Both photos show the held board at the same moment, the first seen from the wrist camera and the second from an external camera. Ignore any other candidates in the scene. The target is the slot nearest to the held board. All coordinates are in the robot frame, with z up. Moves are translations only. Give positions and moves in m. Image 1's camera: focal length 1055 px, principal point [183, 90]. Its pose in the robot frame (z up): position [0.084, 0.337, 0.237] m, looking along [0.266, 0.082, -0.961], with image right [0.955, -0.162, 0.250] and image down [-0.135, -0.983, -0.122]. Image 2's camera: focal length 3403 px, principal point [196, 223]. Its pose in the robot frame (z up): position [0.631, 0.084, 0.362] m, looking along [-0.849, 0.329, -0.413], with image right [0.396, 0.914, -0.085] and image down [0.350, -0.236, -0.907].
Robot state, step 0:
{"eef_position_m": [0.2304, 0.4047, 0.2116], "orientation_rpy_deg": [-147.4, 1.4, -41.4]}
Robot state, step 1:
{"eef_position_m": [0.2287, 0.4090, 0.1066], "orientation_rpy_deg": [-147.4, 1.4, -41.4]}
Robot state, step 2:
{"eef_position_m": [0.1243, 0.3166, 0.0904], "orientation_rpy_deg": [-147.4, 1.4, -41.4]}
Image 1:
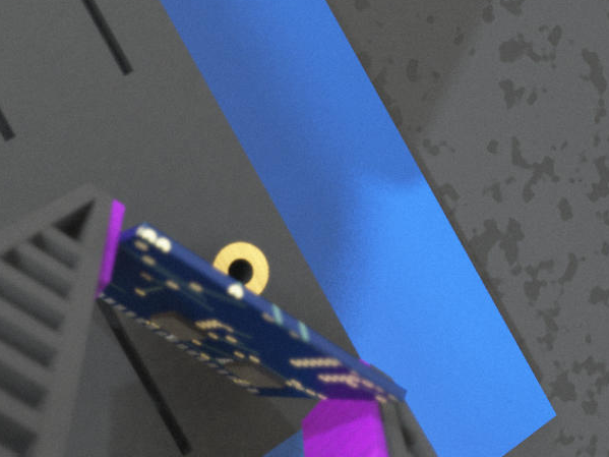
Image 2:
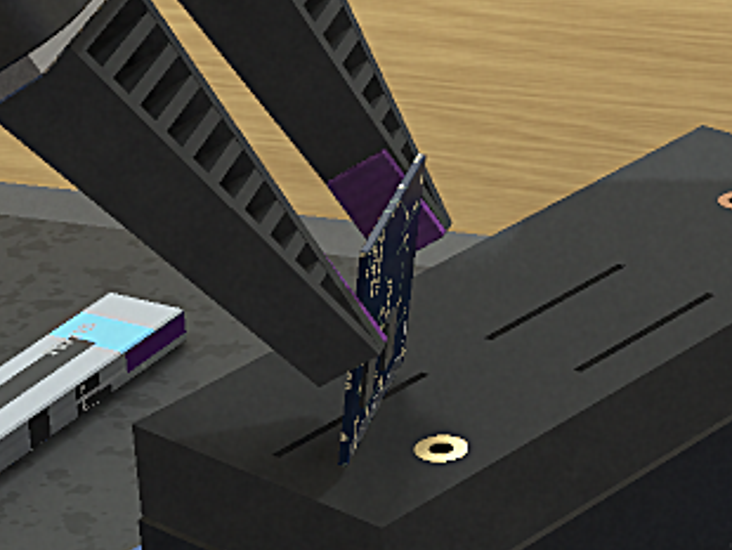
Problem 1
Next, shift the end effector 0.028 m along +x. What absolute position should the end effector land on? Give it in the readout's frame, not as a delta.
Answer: [0.1523, 0.3166, 0.0904]
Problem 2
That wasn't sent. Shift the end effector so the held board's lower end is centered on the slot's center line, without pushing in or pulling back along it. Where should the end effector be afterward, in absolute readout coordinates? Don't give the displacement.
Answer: [0.1192, 0.3148, 0.0904]
